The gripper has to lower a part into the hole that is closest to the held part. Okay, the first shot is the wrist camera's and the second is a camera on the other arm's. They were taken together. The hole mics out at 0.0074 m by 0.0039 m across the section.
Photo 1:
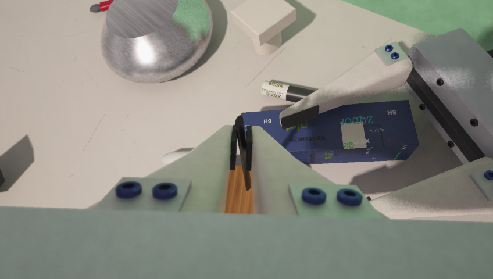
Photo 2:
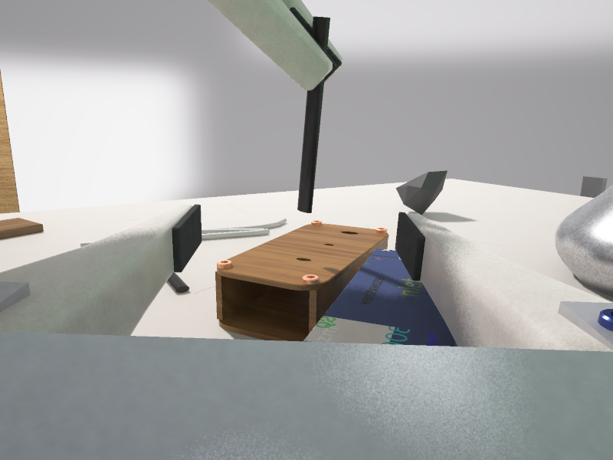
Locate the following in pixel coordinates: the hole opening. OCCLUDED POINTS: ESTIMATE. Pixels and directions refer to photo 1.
(255, 193)
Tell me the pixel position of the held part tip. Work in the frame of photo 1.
(248, 185)
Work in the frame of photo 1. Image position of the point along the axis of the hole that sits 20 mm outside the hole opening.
(251, 185)
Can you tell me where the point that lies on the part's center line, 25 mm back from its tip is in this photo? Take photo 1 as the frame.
(246, 170)
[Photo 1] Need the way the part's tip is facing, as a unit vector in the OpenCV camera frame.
[0.06, 0.52, 0.85]
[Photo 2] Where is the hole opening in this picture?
(303, 259)
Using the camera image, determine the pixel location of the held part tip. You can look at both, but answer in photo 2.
(304, 210)
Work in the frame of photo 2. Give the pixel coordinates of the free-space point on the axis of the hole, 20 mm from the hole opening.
(304, 215)
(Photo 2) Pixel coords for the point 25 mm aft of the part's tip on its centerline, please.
(309, 154)
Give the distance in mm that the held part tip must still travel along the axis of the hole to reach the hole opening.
22 mm
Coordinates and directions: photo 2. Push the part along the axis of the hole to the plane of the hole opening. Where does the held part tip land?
(303, 258)
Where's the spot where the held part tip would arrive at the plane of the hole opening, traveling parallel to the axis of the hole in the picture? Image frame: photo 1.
(253, 193)
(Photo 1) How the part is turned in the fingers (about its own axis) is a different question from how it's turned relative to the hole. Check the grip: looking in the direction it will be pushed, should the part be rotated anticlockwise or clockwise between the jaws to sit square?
It should be rotated anticlockwise between the jaws.
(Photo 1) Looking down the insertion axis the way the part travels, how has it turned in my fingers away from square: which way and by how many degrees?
Clockwise, 11 degrees
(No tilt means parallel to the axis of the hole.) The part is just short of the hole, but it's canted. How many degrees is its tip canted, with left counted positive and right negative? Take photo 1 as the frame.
+7°
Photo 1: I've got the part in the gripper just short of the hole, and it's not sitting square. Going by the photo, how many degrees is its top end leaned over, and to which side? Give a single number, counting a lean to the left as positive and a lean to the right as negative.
-7°
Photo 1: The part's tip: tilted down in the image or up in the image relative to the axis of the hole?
Down
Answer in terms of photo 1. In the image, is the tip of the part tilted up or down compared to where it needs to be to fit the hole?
down
